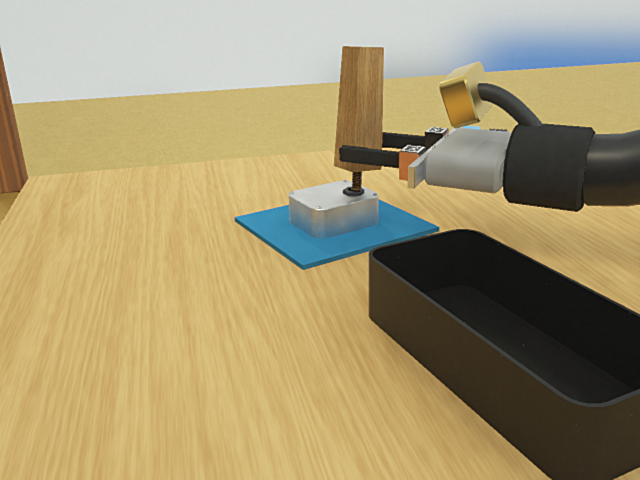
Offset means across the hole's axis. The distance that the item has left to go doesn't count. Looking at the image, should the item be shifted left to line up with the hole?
Yes
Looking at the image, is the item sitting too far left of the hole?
No
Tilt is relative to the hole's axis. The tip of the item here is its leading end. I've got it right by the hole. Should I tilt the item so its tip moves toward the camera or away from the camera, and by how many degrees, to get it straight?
Tip away from the camera, 6°
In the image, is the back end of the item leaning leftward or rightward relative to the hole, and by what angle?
Rightward, 3°
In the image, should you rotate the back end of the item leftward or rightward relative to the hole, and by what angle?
Leftward, 3°
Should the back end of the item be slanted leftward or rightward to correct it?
It should be slanted leftward.
